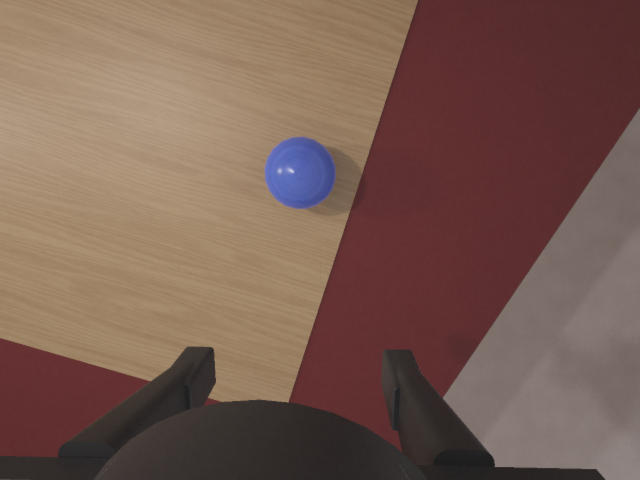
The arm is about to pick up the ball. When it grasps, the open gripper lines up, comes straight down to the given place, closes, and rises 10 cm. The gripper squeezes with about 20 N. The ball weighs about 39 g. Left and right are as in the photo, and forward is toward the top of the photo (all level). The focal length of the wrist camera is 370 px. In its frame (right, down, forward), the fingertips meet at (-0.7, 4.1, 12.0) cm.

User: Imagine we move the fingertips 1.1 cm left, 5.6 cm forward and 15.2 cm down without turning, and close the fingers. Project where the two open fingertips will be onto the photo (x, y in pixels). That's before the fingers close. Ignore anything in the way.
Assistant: (261, 178) and (338, 178)

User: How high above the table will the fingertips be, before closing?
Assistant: 2.7 cm

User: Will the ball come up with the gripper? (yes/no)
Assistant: yes

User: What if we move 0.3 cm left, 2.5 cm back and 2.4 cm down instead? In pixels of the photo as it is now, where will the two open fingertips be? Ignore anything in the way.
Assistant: (228, 391) and (363, 394)

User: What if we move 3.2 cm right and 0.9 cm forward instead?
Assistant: (312, 340) and (483, 342)

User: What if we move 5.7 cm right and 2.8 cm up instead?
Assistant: (410, 428) and (633, 433)
